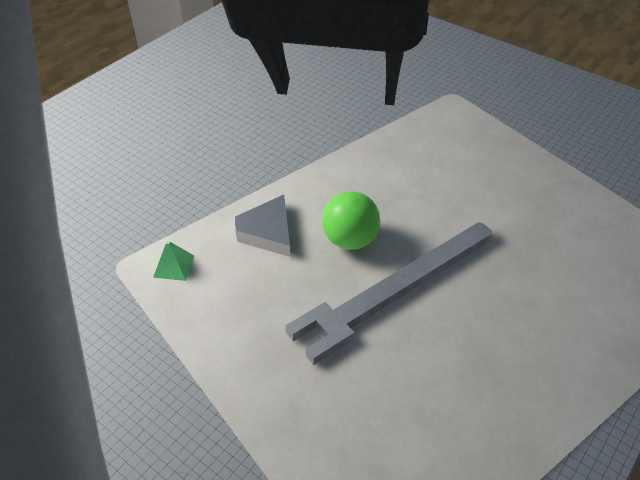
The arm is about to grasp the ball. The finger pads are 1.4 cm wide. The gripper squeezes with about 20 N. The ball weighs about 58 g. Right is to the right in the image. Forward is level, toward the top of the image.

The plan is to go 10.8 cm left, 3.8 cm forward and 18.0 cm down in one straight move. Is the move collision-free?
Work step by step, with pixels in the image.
Path of the gripper's tip: [336, 91] to [221, 227]
Height above the table: 21.2 cm to 3.3 cm
Nothing is in the way.
Answer: Yes
